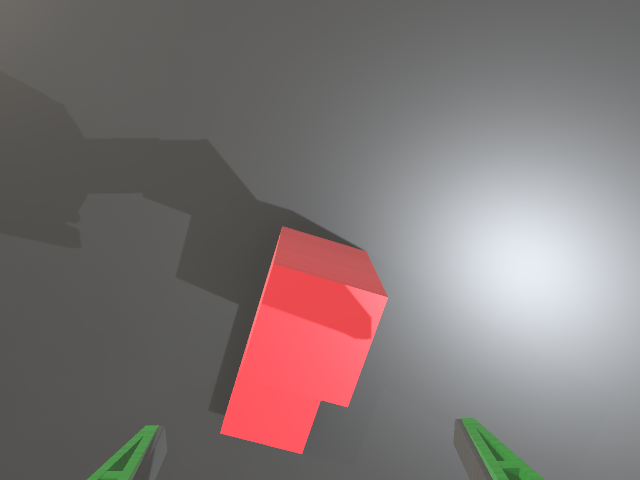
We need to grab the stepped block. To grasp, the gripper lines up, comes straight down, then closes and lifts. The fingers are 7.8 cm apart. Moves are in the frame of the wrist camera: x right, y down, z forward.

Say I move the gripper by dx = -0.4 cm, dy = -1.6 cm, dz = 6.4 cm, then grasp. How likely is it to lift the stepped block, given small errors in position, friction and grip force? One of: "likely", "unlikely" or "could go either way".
likely

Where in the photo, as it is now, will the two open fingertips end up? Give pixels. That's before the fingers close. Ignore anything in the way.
[209, 331] and [400, 328]

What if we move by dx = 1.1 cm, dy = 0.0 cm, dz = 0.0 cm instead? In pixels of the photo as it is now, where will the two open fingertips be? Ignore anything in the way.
[208, 437] and [495, 431]

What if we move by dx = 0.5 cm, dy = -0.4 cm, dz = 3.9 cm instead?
[217, 380] and [436, 375]

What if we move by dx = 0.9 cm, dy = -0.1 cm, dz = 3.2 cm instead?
[222, 396] and [452, 391]

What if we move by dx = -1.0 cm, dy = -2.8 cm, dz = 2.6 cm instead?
[161, 319] and [400, 314]

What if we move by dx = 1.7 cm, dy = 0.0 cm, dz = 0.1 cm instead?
[230, 436] and [514, 430]

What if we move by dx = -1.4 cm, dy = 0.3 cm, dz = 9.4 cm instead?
[200, 361] and [367, 358]
